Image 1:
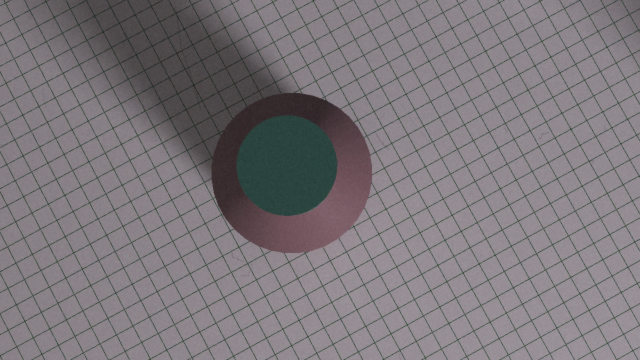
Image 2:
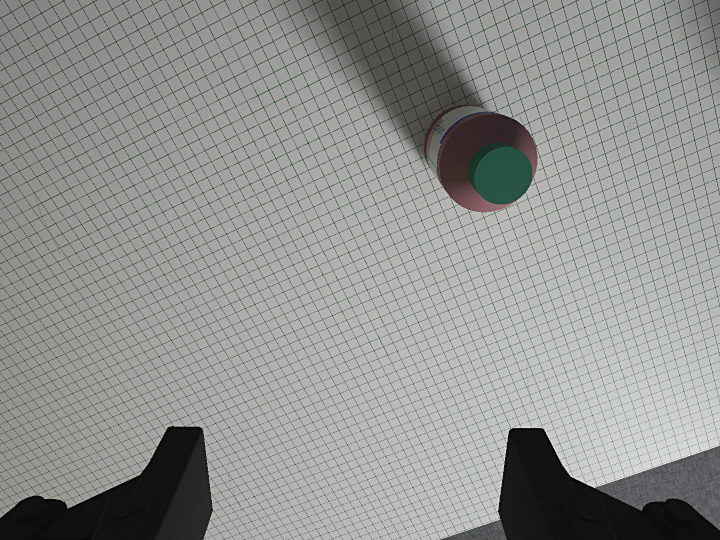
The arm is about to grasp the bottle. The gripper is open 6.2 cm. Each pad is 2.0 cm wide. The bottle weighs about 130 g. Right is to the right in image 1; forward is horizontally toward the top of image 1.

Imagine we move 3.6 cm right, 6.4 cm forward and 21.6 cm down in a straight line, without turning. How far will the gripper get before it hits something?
About 17.5 cm
